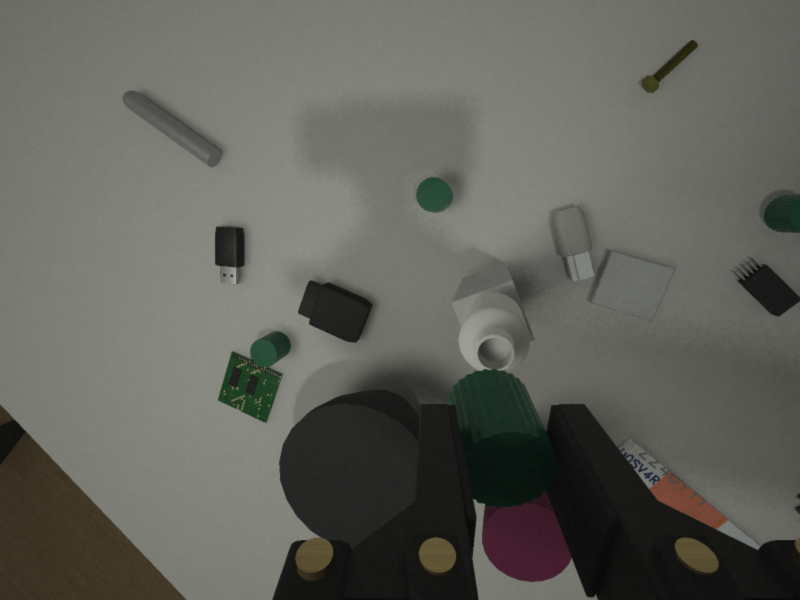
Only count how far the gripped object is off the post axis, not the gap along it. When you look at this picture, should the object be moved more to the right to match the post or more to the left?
right
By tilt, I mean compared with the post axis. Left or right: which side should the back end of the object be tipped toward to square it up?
Left
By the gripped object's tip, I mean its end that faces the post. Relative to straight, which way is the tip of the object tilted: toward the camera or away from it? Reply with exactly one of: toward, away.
toward
